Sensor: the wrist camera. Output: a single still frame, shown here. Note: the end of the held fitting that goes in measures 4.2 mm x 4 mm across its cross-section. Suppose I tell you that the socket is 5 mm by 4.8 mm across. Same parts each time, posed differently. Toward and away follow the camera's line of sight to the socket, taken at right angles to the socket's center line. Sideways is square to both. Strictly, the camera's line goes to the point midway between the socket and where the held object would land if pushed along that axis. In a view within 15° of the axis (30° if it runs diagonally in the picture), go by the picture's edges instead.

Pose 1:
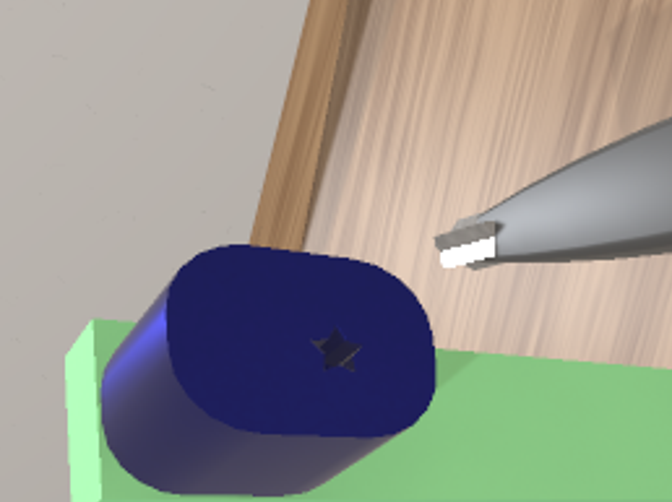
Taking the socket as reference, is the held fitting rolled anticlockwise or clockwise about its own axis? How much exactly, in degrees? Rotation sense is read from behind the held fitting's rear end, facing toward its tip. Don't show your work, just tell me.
anticlockwise, 3 deg

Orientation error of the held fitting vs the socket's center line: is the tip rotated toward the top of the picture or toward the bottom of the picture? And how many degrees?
up, 14 deg

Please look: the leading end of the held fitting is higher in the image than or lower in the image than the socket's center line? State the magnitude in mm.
lower, 2 mm

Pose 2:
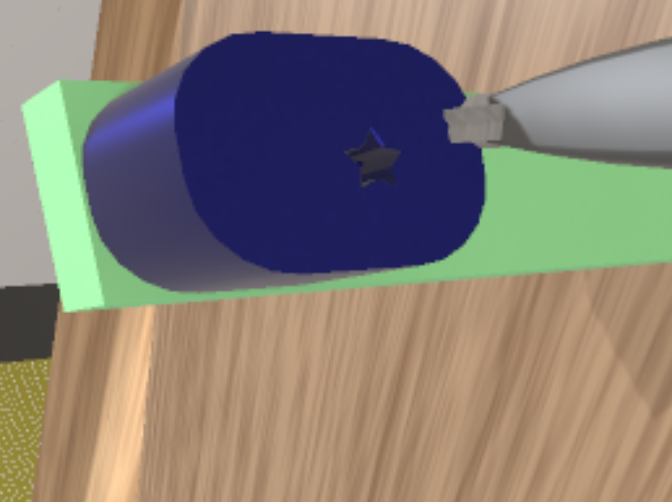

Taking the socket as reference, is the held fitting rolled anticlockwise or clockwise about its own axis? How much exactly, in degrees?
clockwise, 10 deg

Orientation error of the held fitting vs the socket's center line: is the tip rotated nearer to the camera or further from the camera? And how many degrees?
further, 5 deg

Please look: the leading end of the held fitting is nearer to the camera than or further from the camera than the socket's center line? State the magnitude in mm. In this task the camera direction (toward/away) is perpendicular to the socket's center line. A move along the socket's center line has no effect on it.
further, 4 mm

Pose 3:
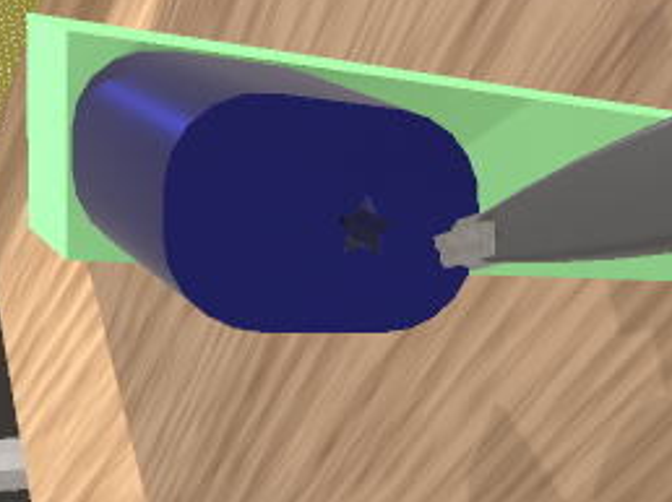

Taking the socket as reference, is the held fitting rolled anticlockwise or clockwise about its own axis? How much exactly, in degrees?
clockwise, 2 deg

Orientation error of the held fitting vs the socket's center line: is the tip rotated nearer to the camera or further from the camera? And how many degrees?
further, 9 deg

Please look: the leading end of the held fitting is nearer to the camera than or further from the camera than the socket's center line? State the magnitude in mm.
further, 3 mm

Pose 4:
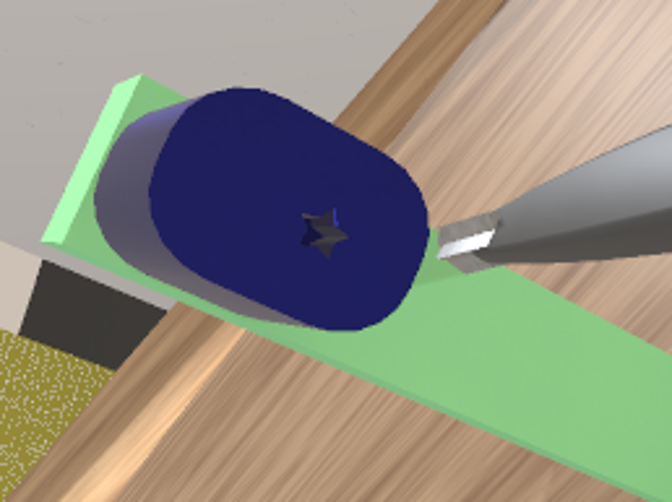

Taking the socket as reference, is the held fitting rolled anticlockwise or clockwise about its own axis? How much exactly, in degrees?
clockwise, 2 deg

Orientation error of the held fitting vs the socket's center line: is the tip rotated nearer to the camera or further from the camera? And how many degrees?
nearer, 4 deg

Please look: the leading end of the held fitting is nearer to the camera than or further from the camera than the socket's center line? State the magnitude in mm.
0 mm

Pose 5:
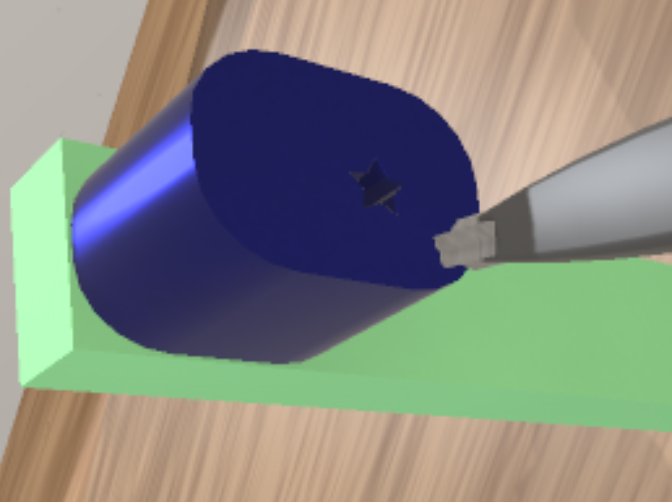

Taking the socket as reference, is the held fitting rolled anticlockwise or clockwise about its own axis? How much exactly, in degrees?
anticlockwise, 3 deg

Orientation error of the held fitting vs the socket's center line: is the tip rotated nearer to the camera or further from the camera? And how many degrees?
further, 13 deg

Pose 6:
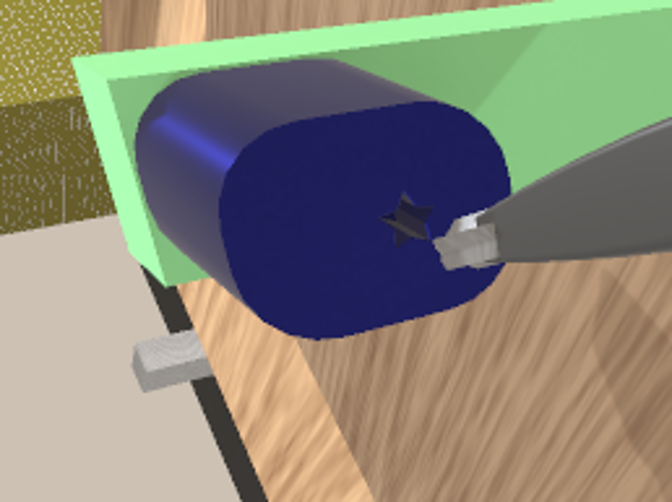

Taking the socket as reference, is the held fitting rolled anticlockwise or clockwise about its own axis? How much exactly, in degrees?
clockwise, 11 deg

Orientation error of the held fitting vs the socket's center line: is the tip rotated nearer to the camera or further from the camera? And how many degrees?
further, 9 deg

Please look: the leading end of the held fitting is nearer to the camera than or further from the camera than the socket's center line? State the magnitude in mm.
nearer, 2 mm

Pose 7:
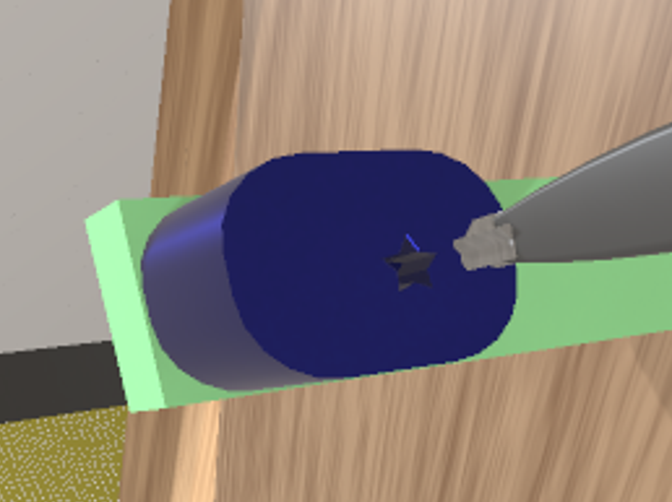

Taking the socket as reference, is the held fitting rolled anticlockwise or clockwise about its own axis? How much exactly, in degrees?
0 deg

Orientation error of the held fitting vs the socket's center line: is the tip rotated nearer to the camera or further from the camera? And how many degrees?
0 deg

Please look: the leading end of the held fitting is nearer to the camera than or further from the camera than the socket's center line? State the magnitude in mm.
0 mm

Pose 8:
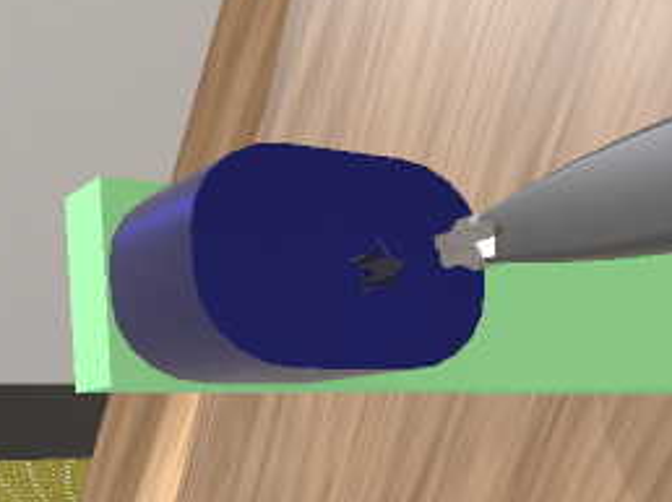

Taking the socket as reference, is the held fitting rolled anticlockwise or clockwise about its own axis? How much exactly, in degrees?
0 deg

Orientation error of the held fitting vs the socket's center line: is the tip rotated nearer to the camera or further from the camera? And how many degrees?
0 deg

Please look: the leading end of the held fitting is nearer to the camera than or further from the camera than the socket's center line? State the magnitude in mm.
0 mm
